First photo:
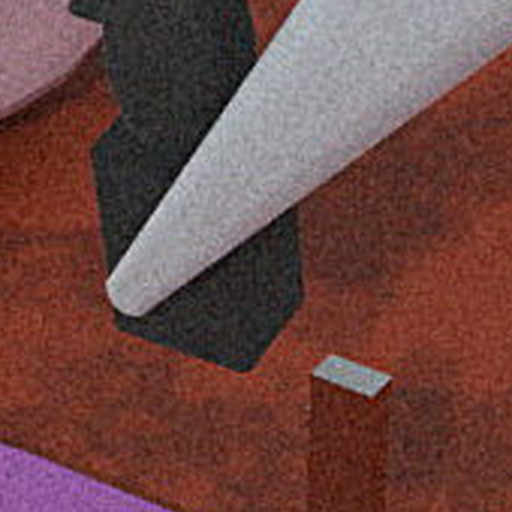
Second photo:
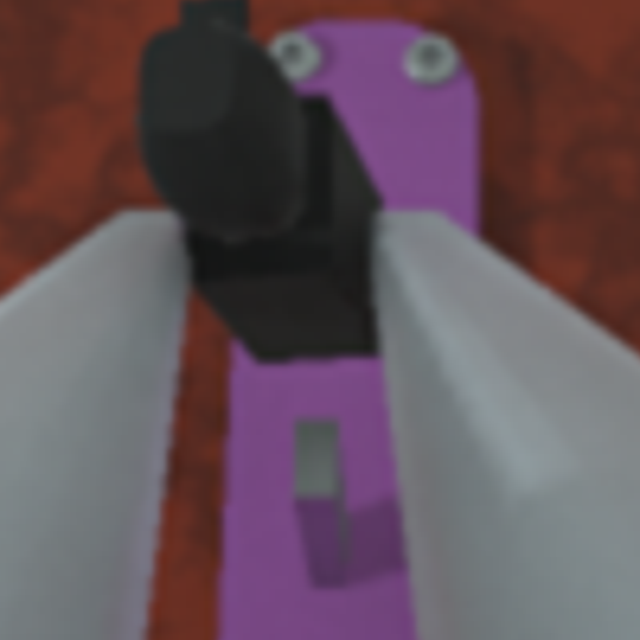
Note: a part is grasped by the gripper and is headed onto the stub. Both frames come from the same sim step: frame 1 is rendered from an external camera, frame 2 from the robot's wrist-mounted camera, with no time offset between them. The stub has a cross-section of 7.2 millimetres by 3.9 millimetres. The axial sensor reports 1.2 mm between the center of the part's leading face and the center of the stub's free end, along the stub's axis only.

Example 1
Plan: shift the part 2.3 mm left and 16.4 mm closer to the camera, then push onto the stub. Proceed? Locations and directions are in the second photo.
No. Swing the part's top 10.0° right, pivoting on its leading end. Roll it 2.3° clockwise, as seen from its top. Then make that move, and push it straight on.
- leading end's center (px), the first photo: (210, 313)
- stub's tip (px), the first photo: (351, 375)
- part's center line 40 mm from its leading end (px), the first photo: (176, 13)
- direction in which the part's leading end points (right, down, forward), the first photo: [-0.01, 0.73, 0.69]
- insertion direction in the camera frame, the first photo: [-0.08, 0.82, 0.56]
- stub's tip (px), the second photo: (315, 457)
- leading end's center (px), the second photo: (319, 279)
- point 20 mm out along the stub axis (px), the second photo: (306, 396)
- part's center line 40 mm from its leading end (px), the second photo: (209, 113)
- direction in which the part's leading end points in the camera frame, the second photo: [0.22, 0.33, 0.92]
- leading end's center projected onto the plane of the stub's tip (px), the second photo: (319, 284)
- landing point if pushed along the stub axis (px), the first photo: (210, 323)
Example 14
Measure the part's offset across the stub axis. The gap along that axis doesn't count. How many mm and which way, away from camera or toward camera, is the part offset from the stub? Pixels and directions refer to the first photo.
8.4 mm away from the camera.
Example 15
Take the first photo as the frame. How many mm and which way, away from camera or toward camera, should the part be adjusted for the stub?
8.4 mm toward the camera.
